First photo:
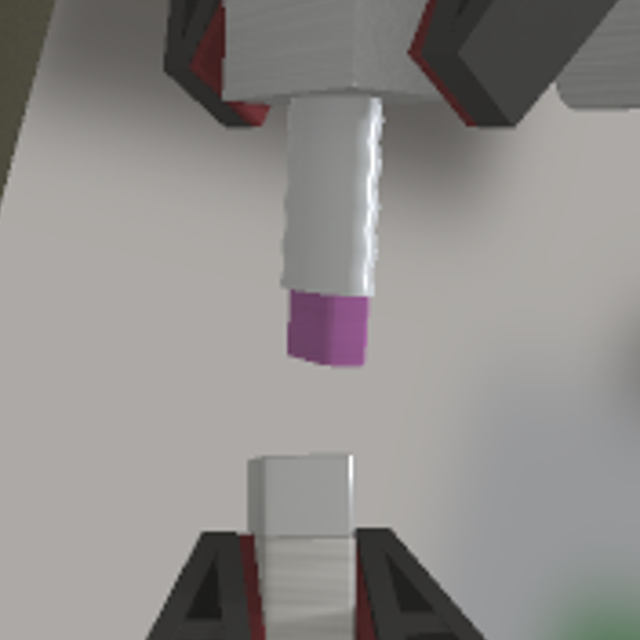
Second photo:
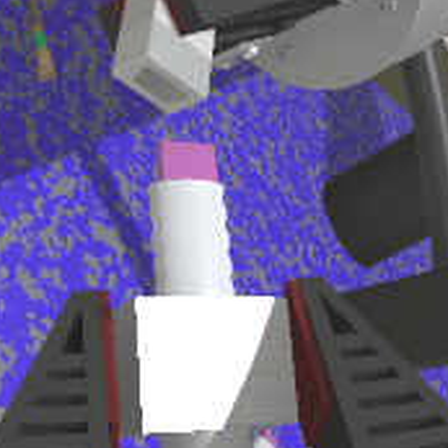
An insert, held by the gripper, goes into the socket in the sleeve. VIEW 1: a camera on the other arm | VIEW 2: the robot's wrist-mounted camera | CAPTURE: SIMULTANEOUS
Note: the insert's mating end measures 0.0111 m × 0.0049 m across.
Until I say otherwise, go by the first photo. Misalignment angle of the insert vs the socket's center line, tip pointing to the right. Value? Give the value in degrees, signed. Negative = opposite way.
-5
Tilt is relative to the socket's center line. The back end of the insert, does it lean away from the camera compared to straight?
No
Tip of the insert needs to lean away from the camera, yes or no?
No
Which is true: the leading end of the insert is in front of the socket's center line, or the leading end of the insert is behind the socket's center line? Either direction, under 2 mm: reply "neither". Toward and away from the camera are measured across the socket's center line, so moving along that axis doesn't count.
In front
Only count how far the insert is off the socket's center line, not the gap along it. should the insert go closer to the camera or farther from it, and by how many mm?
farther from the camera, 6 mm
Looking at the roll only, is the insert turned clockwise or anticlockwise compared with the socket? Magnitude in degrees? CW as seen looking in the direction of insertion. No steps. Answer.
Anticlockwise, 23°
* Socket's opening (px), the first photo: [298, 456]
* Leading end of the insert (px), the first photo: [322, 359]
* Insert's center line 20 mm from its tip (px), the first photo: [331, 186]
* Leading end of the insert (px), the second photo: [182, 147]
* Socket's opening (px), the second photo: [159, 87]
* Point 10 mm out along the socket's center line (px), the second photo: [152, 130]
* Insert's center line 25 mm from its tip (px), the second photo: [194, 279]
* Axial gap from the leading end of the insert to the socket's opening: 11 mm
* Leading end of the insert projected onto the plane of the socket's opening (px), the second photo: [188, 98]
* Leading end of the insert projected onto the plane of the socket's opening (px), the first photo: [323, 454]
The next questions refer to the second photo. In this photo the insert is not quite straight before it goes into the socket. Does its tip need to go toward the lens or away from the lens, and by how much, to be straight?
Away from the lens, 9°
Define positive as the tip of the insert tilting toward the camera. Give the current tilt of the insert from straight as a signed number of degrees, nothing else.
9
